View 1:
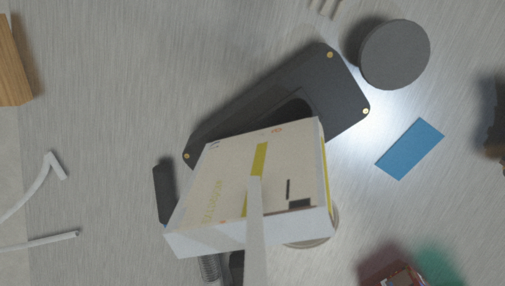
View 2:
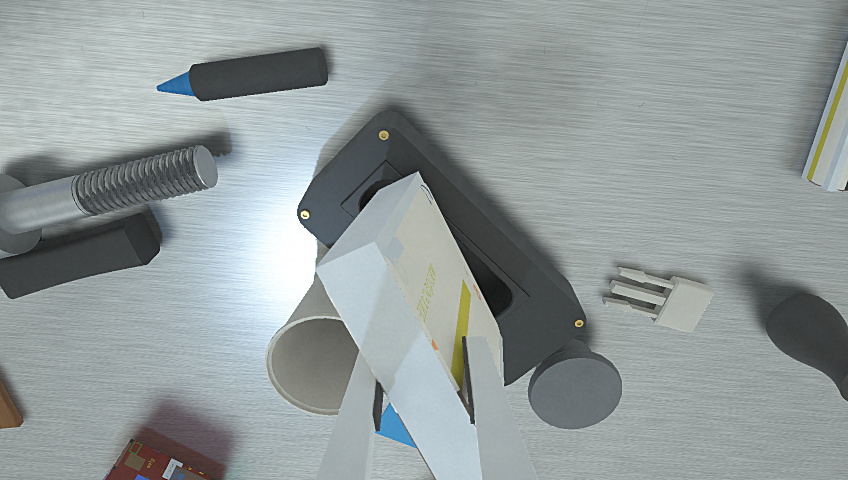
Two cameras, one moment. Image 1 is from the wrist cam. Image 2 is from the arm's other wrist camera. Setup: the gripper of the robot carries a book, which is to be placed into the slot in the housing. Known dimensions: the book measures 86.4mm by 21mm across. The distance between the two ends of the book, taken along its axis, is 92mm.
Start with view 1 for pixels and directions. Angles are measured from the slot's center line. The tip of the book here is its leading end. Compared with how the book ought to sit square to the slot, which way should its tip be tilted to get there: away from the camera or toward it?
Away from the camera
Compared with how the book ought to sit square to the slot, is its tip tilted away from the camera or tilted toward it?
Toward it
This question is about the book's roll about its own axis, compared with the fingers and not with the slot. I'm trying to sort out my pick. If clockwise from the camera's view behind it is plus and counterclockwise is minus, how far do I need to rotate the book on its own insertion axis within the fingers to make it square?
21.0°
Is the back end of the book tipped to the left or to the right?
left
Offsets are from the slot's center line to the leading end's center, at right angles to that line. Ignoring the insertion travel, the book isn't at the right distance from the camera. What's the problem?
It's too close to the camera.
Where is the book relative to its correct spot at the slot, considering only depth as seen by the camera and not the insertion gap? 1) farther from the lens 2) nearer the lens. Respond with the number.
2
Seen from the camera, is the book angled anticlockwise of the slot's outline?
No
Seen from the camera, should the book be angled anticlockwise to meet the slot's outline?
Yes
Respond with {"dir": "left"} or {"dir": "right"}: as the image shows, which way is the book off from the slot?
{"dir": "right"}
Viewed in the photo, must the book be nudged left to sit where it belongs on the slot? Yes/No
Yes
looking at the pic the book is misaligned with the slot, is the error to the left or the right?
to the right
